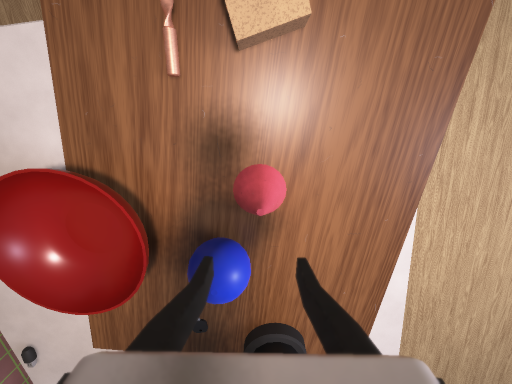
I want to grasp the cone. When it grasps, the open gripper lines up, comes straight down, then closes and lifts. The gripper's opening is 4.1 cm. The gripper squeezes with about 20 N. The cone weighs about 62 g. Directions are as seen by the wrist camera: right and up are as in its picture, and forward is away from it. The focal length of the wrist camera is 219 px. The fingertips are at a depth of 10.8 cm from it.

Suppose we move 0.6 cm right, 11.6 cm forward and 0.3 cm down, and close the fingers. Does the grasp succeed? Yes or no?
No

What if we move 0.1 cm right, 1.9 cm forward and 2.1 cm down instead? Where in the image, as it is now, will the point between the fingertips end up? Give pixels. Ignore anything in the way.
(256, 291)
